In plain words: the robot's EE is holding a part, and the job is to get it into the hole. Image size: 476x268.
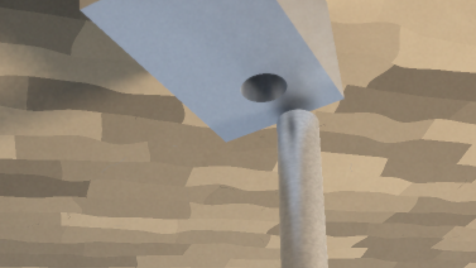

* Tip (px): [297, 121]
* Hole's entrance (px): [263, 88]
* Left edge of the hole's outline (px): [240, 91]
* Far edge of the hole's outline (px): [266, 102]
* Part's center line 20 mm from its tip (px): [301, 209]
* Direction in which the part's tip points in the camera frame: [-0.03, -0.89, 0.45]
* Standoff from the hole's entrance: 1.7 mm
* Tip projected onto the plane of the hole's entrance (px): [296, 114]
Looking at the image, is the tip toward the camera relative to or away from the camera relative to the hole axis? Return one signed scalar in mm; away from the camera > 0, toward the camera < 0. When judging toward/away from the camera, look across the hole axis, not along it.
9.7
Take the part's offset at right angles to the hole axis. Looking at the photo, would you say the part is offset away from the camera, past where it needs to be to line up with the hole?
Yes
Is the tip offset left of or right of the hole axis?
Right
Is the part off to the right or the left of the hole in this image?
The right
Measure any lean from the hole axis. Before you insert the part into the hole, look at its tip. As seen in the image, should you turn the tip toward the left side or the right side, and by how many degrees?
The left side, 4.7 degrees
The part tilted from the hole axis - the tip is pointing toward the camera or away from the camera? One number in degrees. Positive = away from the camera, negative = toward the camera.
5.8
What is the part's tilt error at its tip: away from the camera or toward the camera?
The tip is off by 5.8° away from the camera.
